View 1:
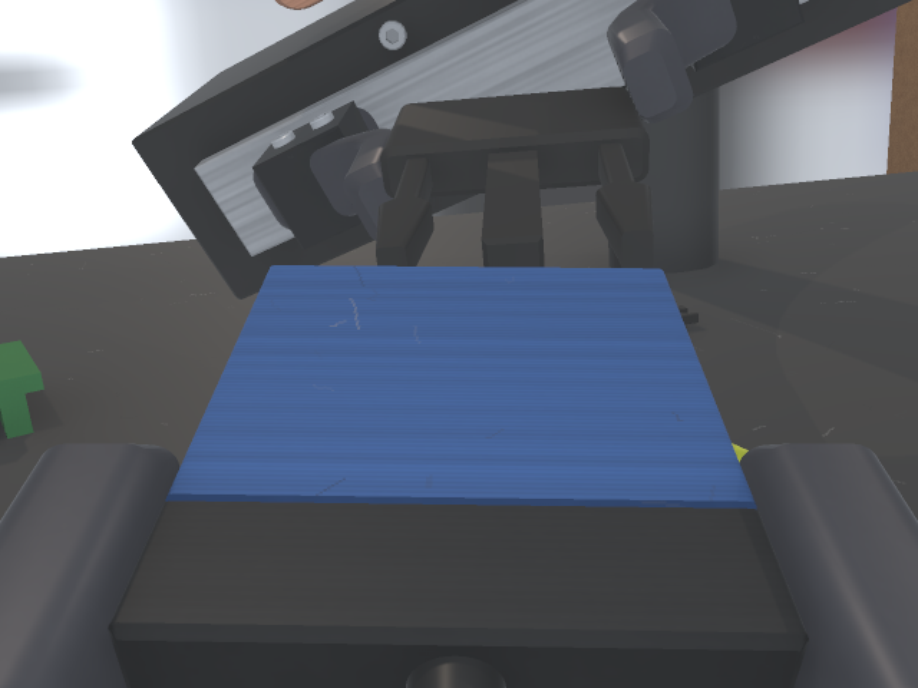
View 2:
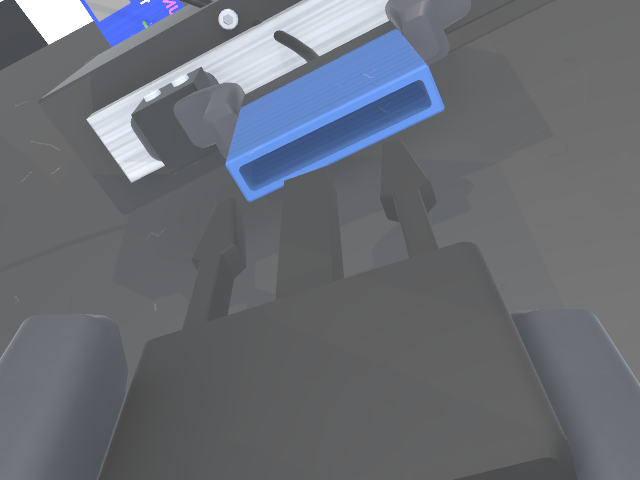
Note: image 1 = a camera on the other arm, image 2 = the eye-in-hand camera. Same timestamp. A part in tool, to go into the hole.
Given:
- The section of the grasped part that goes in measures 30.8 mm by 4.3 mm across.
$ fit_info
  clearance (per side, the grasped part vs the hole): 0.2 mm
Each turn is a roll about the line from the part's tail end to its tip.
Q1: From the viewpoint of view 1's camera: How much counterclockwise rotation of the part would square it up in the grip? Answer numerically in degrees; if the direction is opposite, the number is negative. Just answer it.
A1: 21
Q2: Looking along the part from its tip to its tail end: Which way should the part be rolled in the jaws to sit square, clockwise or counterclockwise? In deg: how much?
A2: counterclockwise, 21 degrees
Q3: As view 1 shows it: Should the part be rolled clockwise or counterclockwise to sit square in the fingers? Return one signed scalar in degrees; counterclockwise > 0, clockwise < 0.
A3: 21
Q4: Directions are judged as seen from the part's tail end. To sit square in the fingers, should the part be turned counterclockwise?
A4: no
